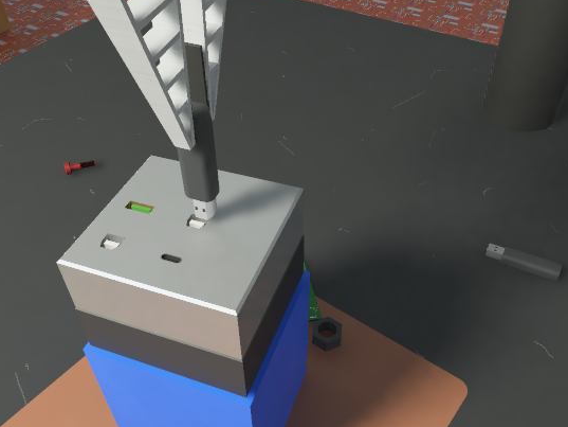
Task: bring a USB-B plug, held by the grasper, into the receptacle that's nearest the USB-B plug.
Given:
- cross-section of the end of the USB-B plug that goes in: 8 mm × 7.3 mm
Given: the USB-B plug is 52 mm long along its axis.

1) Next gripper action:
Tilt the USB-B plug's rear end 3° away from the camera, pivoting on its tip. Shift the USB-B plug 4.2 mm left. Then guide it straight in.
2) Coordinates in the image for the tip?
(205, 213)
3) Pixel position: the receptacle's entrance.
(196, 221)
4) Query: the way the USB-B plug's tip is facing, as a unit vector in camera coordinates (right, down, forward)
[0.02, 0.67, 0.74]
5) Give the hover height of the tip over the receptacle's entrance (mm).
3.9
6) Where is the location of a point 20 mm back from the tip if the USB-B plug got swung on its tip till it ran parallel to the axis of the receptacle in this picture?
(199, 176)
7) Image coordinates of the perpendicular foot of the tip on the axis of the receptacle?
(195, 214)
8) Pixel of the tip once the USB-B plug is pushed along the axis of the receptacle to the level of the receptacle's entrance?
(206, 220)
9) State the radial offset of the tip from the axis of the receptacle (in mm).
4.2
